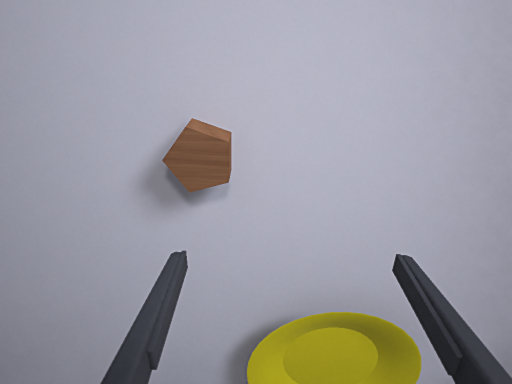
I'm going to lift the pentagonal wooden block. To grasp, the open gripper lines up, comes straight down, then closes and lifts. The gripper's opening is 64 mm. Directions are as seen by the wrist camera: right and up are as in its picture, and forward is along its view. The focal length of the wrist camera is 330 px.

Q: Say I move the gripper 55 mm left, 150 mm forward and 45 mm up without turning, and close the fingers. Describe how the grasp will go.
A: It's held firmly, and lifts cleanly.
